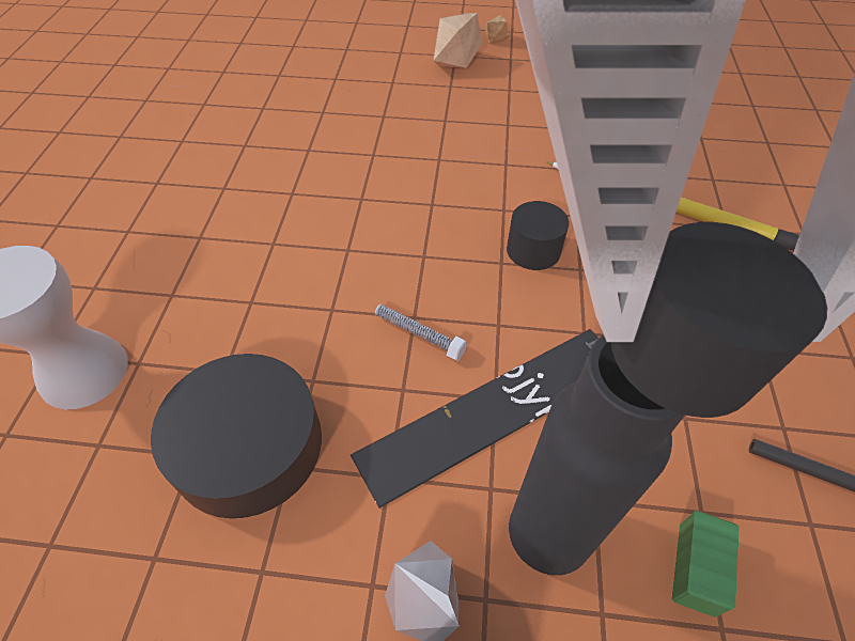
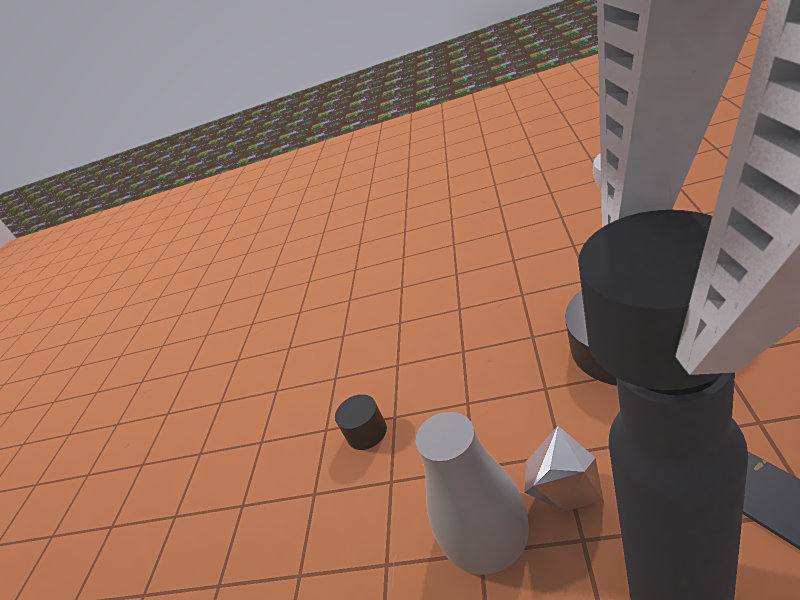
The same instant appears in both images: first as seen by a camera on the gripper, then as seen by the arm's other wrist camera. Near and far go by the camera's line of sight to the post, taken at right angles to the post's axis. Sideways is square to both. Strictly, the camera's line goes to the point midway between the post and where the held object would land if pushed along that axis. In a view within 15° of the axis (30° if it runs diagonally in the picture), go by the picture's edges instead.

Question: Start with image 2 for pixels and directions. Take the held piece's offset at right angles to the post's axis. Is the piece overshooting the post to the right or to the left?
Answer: left

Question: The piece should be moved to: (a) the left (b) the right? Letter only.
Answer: b

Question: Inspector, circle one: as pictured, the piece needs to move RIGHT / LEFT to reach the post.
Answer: Right

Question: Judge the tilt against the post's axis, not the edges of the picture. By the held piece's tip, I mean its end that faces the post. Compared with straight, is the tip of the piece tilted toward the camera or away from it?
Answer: The tip is tilted 3° away from the camera.

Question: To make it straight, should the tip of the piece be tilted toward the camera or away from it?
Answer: The tip should be tilted 3° toward the camera.

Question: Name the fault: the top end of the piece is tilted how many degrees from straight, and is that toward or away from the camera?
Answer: 3 degrees toward the camera

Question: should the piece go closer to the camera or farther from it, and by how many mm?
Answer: farther from the camera, 4.2 mm

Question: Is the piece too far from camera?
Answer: No

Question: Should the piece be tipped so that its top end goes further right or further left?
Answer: left

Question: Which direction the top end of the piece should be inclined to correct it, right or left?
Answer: It should be inclined to the left.

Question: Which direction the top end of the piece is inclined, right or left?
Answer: It is inclined to the right.
